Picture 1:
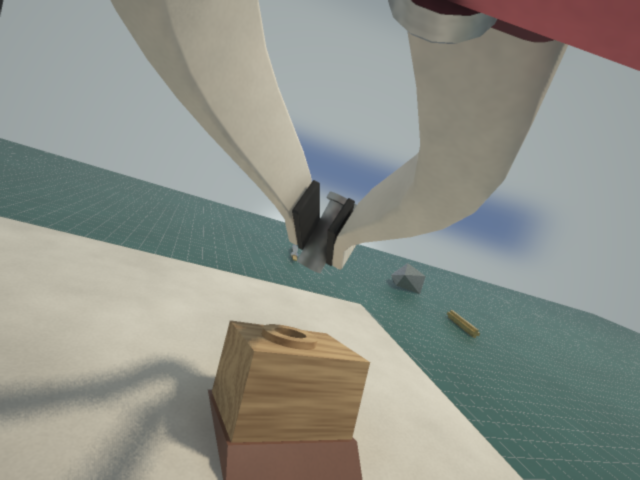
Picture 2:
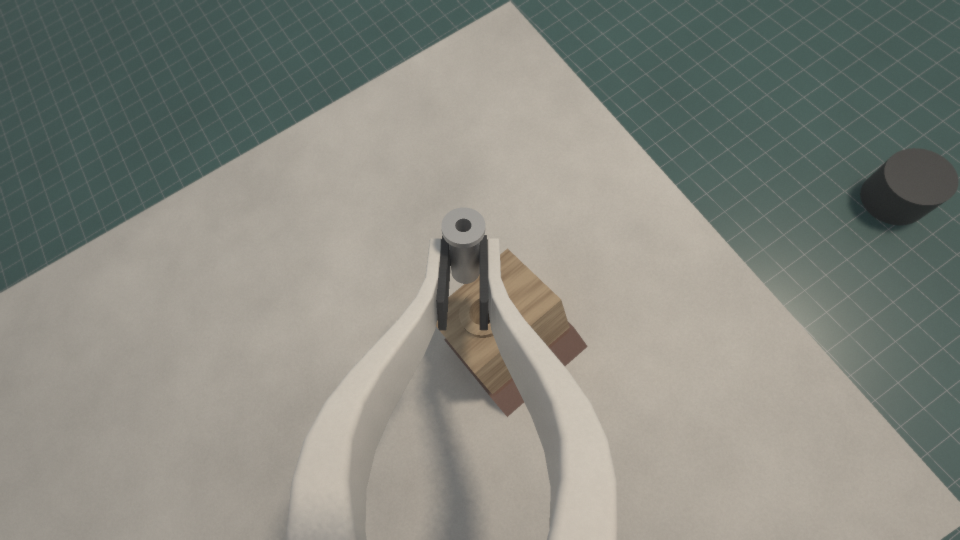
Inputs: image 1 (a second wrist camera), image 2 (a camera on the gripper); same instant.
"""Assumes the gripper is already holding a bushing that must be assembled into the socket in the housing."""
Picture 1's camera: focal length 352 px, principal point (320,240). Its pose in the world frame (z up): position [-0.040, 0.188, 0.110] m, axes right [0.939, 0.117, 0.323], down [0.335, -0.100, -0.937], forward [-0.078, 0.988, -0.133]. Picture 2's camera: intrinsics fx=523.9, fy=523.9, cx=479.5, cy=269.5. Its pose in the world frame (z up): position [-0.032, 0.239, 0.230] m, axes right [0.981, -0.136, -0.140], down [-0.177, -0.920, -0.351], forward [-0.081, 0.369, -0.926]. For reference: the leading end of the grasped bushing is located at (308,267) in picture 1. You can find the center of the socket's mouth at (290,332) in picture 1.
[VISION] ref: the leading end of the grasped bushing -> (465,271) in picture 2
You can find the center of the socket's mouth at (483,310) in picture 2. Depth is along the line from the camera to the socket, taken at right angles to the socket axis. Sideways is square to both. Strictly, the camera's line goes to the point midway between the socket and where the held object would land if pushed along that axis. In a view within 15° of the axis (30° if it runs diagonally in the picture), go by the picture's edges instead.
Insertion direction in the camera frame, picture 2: [0.26, 0.48, 0.84]
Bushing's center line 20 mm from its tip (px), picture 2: (463,234)
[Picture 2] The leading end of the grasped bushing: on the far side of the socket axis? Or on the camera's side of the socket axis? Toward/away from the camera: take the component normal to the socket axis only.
Far side
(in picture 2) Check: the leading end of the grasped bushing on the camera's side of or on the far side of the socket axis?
Far side
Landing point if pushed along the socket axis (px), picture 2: (483,301)
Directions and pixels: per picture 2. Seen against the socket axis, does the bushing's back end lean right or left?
Right
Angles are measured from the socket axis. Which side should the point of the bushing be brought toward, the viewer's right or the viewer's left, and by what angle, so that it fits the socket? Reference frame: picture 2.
The viewer's right, 13°
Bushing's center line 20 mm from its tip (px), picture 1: (339,211)
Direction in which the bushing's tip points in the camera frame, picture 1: [-0.48, 0.88, 0.01]
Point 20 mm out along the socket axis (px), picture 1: (306,268)
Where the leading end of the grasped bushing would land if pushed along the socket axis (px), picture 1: (292,330)
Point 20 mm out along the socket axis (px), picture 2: (466,282)
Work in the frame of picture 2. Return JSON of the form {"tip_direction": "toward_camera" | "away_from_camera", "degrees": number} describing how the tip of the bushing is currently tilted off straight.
{"tip_direction": "away_from_camera", "degrees": 7}
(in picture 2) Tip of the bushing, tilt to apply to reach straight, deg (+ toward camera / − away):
7°
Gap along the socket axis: 20.5 mm
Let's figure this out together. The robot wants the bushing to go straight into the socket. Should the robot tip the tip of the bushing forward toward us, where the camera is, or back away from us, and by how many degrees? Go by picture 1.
Forward toward us, 3 degrees.
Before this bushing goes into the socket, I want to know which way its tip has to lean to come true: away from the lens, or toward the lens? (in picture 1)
Toward the lens
